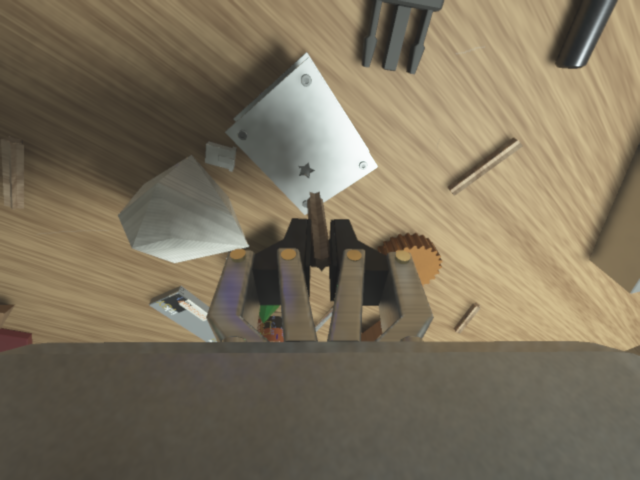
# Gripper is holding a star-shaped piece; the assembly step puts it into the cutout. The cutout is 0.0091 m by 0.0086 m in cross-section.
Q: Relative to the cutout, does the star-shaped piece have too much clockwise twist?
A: Yes.
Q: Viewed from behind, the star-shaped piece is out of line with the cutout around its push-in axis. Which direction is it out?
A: Clockwise
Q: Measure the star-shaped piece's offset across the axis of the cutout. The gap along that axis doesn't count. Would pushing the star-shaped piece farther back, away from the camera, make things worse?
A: Yes
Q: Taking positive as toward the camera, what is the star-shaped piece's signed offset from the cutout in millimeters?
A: -5.7 mm
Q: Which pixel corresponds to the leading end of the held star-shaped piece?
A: (314, 197)
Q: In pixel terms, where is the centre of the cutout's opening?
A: (305, 170)
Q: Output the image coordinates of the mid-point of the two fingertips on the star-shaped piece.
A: (320, 237)
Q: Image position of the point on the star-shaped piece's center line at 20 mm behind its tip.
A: (317, 222)
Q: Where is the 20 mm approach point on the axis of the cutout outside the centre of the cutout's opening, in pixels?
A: (307, 190)
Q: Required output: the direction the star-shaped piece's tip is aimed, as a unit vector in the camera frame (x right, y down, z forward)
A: [-0.09, -0.65, 0.75]
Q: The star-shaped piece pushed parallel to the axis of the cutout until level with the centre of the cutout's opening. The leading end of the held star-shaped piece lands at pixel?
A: (313, 180)
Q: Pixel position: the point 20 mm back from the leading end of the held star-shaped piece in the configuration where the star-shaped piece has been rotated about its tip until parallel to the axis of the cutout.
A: (317, 221)
